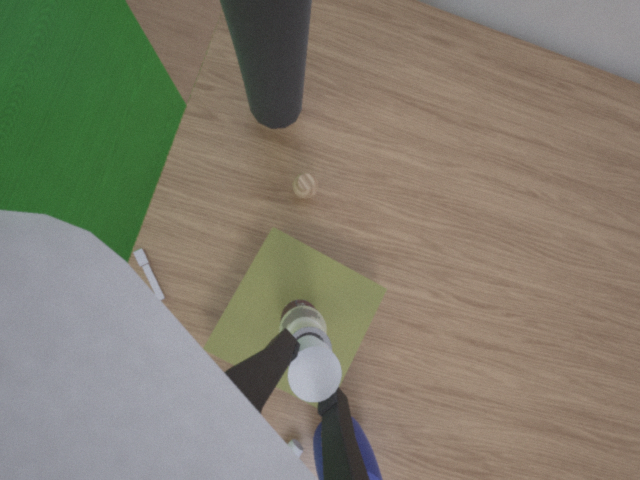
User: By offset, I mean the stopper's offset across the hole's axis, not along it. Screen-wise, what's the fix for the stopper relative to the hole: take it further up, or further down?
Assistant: Take it further down on the screen.

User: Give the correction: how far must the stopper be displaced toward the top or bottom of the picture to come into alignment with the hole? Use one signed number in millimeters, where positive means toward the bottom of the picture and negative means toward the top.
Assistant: +4.7 mm

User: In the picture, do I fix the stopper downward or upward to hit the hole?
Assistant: Fix it downward in the picture.

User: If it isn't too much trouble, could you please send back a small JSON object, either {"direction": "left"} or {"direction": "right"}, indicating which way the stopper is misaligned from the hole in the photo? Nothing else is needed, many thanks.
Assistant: {"direction": "left"}

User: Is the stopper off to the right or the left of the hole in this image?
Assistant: The left

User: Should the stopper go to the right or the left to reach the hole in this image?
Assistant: The right
